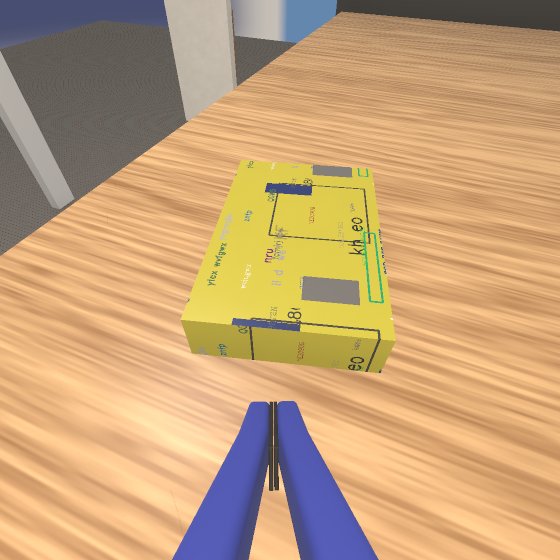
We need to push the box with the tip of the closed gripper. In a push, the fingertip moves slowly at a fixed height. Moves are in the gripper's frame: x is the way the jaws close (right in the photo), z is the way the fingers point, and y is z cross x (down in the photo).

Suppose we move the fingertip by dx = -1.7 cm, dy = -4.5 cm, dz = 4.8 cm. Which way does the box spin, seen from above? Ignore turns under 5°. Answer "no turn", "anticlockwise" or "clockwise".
clockwise
